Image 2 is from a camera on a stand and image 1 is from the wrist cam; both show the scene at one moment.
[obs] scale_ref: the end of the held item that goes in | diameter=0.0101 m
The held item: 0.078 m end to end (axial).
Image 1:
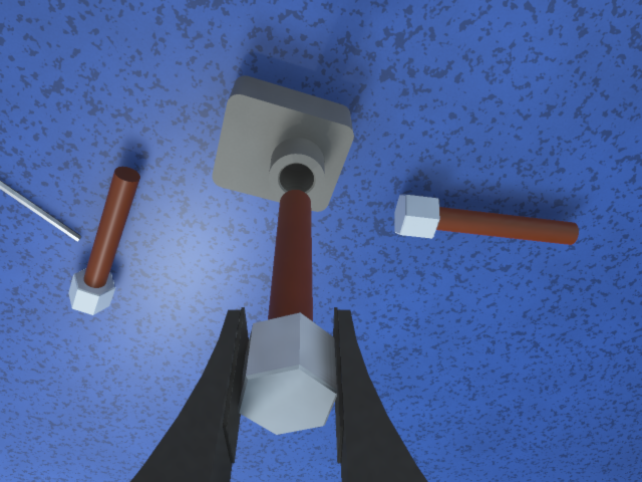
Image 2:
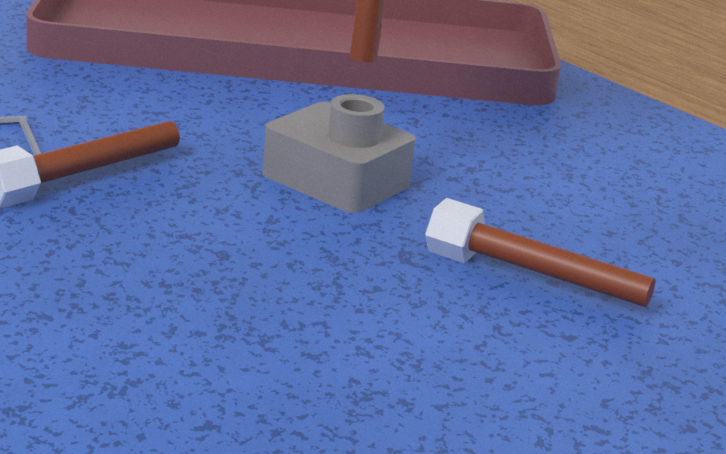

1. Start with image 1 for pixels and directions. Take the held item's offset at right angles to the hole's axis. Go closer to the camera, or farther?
Farther.

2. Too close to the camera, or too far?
Too close.

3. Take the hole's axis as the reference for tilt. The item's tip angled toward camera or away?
away
